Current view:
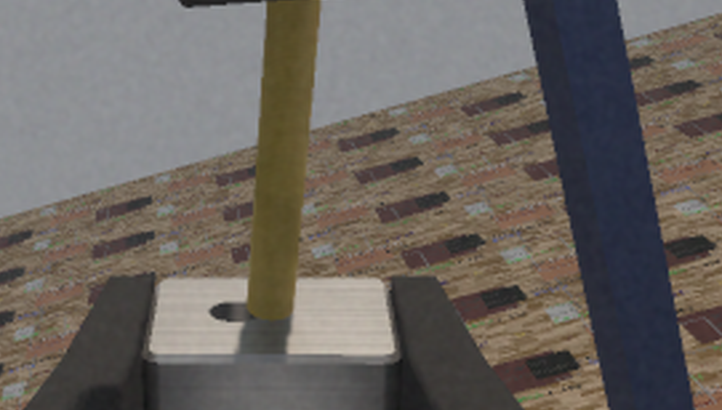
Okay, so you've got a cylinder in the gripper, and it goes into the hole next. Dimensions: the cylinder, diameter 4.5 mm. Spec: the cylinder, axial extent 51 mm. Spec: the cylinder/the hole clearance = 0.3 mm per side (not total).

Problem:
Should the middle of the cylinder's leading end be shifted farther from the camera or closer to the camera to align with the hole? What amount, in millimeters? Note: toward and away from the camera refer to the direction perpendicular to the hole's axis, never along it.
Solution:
0.3 mm farther

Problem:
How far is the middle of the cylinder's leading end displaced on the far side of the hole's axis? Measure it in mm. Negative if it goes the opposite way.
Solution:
-0.3

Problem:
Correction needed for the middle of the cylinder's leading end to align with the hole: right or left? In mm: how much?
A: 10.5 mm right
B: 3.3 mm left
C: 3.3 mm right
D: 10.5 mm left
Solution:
B

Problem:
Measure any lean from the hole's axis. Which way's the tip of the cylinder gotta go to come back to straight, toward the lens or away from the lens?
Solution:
Toward

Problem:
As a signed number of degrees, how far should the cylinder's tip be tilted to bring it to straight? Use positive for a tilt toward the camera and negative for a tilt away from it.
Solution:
+12.4°

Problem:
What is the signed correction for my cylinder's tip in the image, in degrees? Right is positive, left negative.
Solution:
3.5°

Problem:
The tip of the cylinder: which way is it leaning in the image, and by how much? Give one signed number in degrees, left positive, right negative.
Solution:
3.5°

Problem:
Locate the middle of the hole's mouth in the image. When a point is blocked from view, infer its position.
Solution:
(235, 311)

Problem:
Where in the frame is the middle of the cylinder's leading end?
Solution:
(270, 306)

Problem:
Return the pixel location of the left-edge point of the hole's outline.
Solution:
(208, 311)

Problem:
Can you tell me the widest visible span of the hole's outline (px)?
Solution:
53

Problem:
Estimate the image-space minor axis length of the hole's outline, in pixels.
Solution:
20

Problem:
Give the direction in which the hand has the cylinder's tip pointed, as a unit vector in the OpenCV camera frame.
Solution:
[0.00, 0.82, 0.57]

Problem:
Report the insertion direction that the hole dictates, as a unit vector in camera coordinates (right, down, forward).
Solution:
[0.04, 0.93, 0.37]

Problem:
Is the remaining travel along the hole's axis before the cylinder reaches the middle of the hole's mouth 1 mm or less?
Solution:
Yes

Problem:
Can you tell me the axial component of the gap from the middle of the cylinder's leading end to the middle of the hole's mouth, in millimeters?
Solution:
0.7

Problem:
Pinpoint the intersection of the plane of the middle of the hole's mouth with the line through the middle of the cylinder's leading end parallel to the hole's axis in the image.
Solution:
(270, 312)
